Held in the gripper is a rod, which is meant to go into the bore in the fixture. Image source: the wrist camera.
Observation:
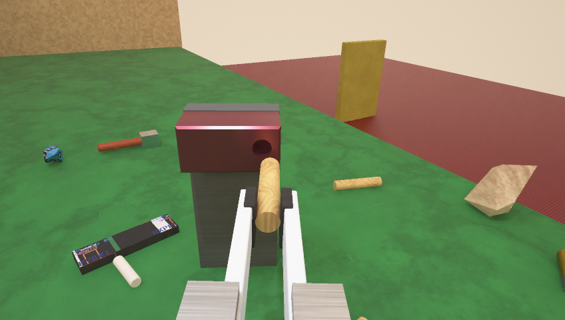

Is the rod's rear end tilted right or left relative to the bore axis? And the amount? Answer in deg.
Left, 3 degrees
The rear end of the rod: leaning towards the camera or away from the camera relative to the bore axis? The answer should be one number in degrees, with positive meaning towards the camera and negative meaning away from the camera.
1
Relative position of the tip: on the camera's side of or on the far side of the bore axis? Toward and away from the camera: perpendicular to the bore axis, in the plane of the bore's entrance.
Far side
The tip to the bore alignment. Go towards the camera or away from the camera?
Towards
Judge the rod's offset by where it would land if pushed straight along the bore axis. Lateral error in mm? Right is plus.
4.9 mm
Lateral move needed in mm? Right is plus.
-4.9 mm
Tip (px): [270, 166]
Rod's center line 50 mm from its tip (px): [268, 208]
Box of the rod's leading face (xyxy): [260, 157, 279, 174]
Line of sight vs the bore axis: 24 degrees
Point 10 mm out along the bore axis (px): [262, 154]
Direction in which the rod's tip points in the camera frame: [-0.02, -0.44, 0.90]
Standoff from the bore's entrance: 6.9 mm
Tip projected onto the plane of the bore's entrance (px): [269, 161]
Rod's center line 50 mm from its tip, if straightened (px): [272, 209]
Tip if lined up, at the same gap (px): [262, 152]
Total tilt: 3 degrees
